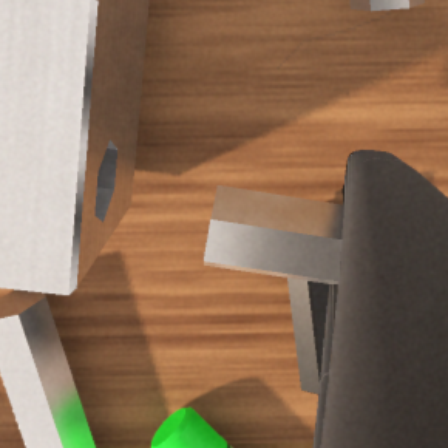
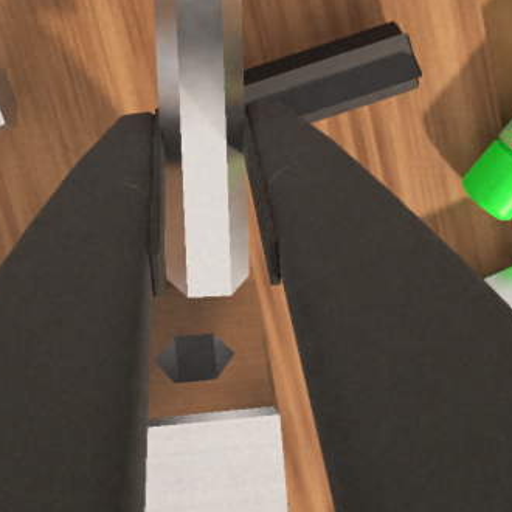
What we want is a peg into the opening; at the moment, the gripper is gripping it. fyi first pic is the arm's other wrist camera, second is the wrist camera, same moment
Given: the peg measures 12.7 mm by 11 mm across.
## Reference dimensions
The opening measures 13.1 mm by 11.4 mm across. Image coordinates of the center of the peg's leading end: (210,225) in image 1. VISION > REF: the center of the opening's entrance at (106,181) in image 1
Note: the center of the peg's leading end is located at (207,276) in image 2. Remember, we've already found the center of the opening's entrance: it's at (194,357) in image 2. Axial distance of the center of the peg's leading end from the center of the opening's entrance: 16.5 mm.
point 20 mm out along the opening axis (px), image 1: (239,197)
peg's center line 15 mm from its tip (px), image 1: (311,241)
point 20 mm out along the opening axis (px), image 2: (182,244)
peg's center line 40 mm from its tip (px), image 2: (198,21)
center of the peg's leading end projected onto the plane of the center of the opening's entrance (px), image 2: (217,371)
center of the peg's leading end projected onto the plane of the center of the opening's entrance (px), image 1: (97,212)

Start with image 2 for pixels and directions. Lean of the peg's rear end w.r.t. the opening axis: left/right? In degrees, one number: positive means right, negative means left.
3

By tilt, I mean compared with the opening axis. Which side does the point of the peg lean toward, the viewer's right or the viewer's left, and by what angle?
The viewer's left, 3°

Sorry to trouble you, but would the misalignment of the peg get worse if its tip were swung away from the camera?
No

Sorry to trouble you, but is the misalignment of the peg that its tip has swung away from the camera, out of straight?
No

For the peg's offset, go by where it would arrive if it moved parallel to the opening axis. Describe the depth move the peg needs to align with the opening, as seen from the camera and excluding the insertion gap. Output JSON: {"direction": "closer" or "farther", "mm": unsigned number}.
{"direction": "farther", "mm": 3.9}

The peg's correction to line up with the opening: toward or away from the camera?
Away

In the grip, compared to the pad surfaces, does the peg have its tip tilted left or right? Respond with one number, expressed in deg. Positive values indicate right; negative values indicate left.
-3
